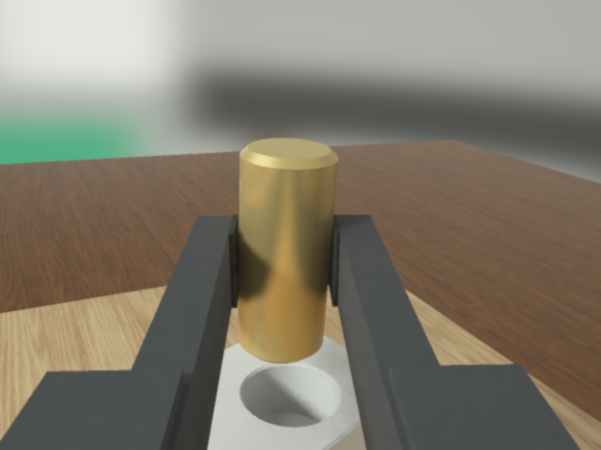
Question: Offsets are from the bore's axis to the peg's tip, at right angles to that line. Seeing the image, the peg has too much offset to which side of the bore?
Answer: The left

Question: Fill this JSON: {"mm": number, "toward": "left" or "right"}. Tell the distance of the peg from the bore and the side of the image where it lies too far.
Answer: {"mm": 4, "toward": "left"}

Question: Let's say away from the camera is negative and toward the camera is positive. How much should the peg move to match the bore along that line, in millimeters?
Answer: +3 mm

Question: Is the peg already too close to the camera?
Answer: No

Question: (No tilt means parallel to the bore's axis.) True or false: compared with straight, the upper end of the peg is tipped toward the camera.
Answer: True
